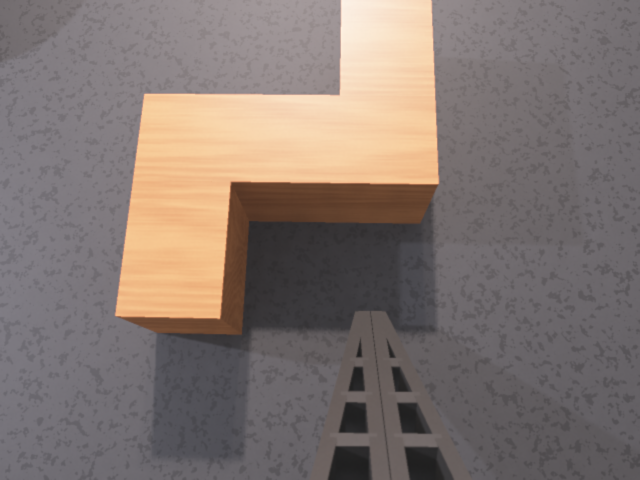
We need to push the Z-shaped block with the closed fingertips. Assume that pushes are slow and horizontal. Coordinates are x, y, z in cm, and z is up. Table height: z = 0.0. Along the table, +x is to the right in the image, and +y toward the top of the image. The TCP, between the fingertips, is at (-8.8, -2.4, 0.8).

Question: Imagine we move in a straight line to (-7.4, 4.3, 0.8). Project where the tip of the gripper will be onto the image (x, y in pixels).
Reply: (407, 113)

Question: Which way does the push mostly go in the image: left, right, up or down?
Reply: up

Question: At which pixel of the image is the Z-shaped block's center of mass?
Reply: (291, 162)

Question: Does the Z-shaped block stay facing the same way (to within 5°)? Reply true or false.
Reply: false

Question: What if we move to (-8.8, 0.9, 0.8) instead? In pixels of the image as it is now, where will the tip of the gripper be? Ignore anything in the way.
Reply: (367, 211)

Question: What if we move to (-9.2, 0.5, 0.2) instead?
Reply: (352, 232)
